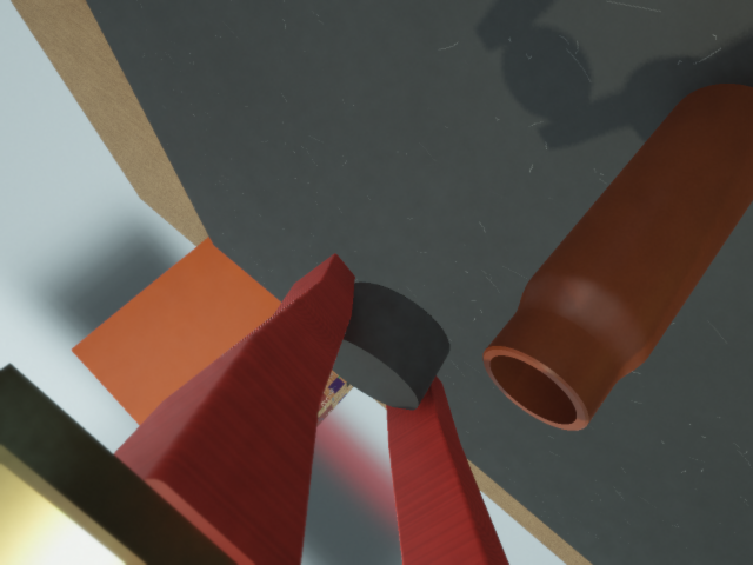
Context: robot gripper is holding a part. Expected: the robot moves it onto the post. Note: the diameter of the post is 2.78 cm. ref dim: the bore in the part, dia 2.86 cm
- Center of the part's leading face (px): (396, 321)
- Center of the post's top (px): (531, 390)
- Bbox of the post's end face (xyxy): [483, 349, 585, 430]
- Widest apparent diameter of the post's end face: 122 px
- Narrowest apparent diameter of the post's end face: 45 px
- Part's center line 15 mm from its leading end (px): (368, 365)
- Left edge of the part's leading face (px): (346, 290)
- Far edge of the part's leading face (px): (388, 341)
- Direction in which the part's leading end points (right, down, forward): [0.52, -0.74, 0.42]
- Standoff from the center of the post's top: 2.9 mm
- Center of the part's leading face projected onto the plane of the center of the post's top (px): (403, 314)
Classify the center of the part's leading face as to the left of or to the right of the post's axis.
Left
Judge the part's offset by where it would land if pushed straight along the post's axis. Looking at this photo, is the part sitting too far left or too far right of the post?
It's sitting too far left.
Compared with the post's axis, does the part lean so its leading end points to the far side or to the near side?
Far side
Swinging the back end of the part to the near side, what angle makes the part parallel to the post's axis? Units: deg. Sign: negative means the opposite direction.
-3
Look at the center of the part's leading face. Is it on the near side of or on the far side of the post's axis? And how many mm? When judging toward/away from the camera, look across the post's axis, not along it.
Far side, 16.3 mm
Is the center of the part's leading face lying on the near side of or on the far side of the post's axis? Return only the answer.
Far side
